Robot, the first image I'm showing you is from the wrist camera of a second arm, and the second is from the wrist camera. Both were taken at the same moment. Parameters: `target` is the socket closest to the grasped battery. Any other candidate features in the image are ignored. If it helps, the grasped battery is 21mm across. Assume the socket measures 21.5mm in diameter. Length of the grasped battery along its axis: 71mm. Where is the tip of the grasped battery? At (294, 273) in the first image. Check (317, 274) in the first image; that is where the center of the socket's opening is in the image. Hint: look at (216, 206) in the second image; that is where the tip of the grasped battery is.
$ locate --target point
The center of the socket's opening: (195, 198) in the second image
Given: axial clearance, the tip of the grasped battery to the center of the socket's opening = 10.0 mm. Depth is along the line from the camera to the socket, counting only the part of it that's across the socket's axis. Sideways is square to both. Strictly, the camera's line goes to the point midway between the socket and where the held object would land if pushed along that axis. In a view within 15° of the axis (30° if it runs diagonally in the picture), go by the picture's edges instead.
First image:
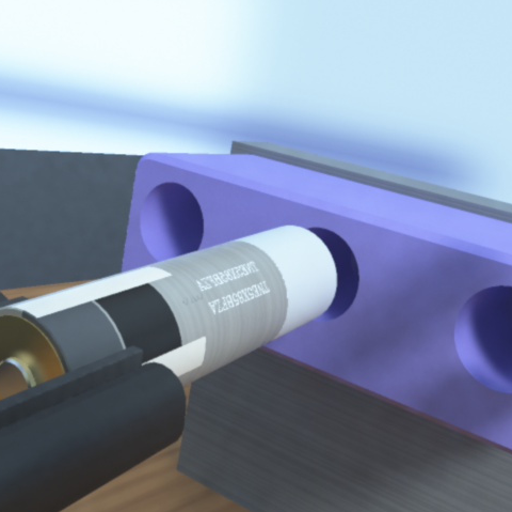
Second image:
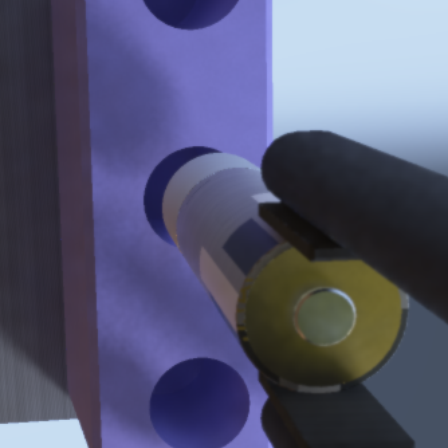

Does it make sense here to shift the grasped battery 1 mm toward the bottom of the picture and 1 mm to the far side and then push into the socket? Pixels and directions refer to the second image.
No. That move goes the wrong way. Swing the grasped battery's back end 4° toward the top of the picture and 4° to the far side, pivoting on its tip. Move the grasped battery 1 mm toward the bottom of the picture and 1 mm to the near side. Then slide it straight in.
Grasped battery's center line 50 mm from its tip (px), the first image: (126, 340)
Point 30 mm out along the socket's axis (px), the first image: (237, 293)
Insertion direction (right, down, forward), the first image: [0.51, -0.06, 0.86]
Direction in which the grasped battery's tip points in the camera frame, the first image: [0.51, -0.15, 0.85]
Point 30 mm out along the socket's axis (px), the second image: (240, 225)
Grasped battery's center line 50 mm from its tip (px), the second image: (281, 272)
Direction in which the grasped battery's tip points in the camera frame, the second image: [0.06, -0.20, 0.98]
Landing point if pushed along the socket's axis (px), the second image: (203, 198)
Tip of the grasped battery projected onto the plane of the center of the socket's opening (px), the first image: (318, 268)
